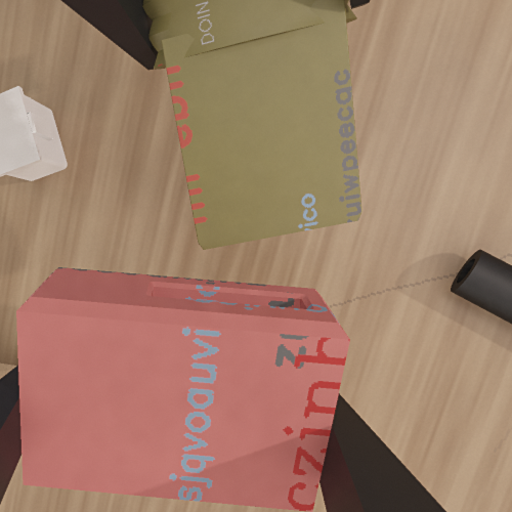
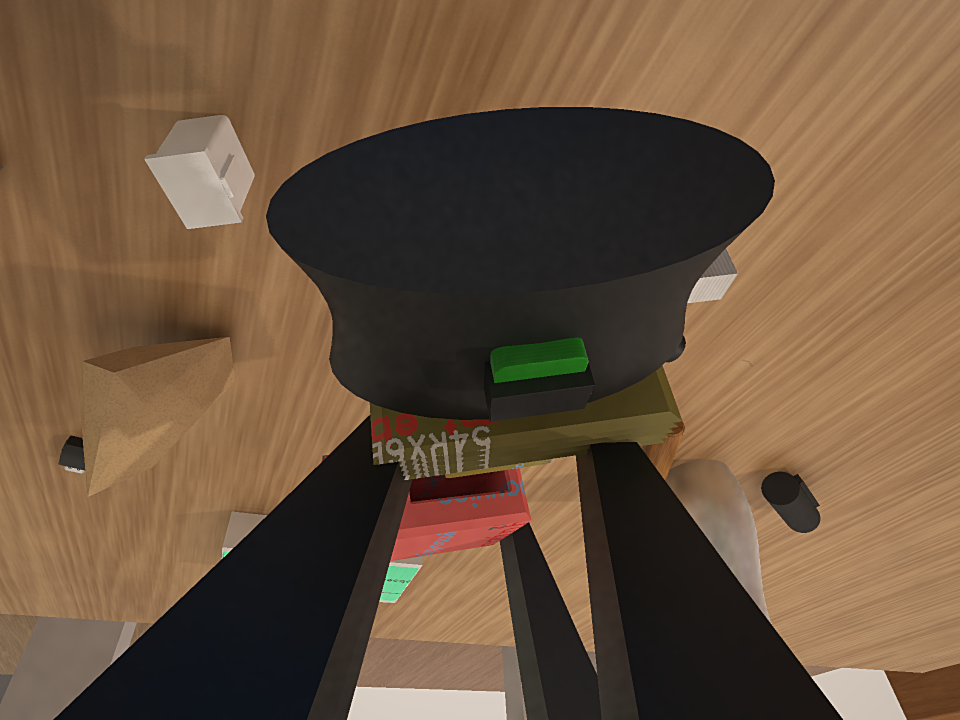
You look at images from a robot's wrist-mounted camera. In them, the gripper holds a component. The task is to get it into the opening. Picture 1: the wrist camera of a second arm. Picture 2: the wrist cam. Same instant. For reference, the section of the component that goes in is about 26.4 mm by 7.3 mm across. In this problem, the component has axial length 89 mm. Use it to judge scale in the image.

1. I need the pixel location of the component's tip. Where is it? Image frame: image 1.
[277, 232]
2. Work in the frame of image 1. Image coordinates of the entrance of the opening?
[228, 294]
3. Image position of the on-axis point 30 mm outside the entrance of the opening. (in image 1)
[251, 105]
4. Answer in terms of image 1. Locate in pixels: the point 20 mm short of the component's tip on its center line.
[260, 105]
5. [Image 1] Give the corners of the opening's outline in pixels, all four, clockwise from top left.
[153, 282], [302, 294], [309, 308], [150, 294]
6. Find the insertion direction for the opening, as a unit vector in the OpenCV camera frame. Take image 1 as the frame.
[-0.07, 0.91, 0.41]
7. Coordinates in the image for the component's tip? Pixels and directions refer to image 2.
[496, 457]
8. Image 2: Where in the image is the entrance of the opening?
[459, 480]
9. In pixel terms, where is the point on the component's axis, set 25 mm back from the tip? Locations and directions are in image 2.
[500, 417]
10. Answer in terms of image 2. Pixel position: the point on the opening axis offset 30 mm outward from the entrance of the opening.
[495, 439]
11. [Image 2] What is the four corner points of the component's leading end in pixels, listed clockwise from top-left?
[444, 451], [542, 438], [547, 463], [448, 478]
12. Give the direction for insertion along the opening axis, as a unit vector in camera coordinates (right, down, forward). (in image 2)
[-0.29, 0.47, 0.83]
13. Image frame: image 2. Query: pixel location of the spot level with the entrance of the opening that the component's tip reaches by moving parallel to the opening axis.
[483, 471]
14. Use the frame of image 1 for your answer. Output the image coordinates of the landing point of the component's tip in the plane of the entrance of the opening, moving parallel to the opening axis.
[268, 295]
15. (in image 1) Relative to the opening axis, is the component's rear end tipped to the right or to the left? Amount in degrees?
16° left
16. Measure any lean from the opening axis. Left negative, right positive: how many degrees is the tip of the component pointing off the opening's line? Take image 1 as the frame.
16°
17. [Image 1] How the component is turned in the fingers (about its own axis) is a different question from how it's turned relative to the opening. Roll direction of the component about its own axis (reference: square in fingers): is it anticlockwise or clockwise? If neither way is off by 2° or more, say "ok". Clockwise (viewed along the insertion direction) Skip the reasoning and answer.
Anticlockwise
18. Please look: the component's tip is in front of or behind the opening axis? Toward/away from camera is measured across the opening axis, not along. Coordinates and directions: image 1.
Behind
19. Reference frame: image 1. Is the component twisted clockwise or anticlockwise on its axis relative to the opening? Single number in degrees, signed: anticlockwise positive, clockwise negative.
-3
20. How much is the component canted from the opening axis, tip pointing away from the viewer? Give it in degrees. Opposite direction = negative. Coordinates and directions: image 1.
-1
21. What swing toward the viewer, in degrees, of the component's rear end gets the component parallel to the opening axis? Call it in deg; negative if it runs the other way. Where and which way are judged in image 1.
1
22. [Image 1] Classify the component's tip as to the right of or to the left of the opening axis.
Right
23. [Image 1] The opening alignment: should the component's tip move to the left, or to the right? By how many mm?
6.8 mm left
